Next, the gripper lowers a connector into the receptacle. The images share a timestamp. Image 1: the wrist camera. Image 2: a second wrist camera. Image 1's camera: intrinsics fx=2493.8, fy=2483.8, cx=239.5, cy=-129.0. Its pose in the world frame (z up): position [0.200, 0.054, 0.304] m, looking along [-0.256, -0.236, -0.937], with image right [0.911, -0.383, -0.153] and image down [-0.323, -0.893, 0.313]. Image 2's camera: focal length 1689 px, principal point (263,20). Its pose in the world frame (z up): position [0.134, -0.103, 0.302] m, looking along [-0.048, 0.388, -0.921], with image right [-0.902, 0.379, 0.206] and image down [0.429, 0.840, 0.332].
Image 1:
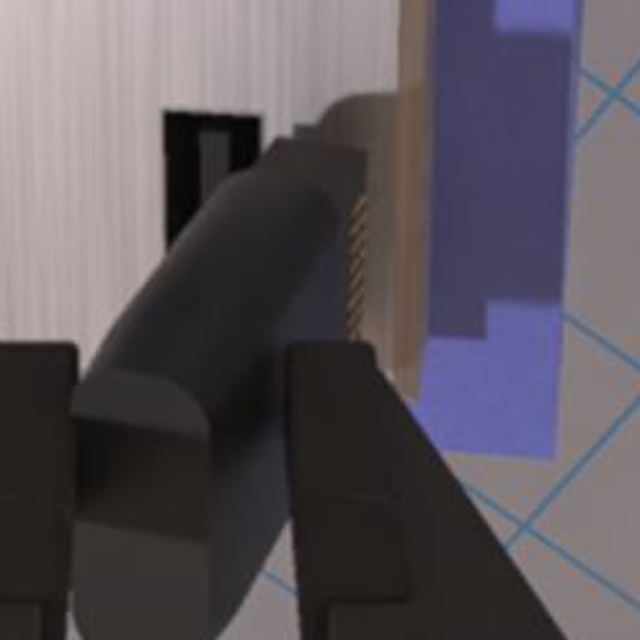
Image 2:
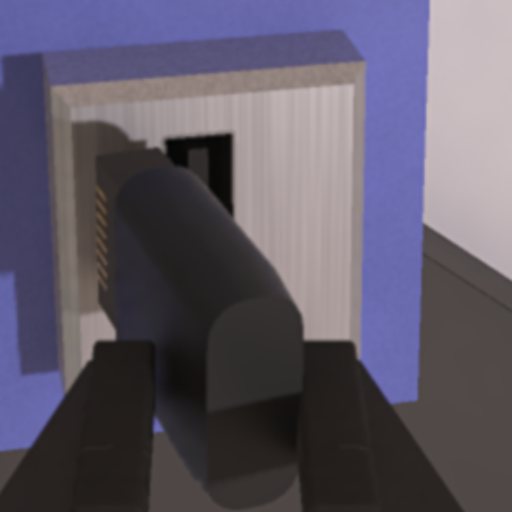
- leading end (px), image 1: (319,248)
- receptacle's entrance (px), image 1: (213,221)
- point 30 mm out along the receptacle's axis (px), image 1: (139,422)
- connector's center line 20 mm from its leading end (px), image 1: (236,377)
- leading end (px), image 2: (127,224)
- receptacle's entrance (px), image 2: (200,210)
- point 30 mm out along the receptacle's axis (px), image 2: (253,345)
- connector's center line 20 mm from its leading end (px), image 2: (186,308)
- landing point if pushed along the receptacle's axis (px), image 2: (124,214)
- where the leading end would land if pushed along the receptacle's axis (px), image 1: (323,233)

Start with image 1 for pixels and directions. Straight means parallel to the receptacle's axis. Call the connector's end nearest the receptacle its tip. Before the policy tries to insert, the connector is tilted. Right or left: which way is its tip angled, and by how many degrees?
Right, 9.1 degrees

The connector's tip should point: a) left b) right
a

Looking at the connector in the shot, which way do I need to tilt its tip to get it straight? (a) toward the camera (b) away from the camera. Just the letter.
b

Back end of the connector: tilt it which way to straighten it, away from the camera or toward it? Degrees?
Toward the camera, 2.8°

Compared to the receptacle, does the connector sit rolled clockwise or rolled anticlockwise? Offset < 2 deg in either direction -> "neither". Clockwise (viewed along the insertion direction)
neither

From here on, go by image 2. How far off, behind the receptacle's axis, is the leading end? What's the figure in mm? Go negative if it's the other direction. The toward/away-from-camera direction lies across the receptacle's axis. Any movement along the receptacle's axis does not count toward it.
-2.7

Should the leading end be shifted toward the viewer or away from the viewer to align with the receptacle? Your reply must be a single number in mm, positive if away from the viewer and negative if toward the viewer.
2.7

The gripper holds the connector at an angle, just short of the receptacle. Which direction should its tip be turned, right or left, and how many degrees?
Right, 9.2 degrees
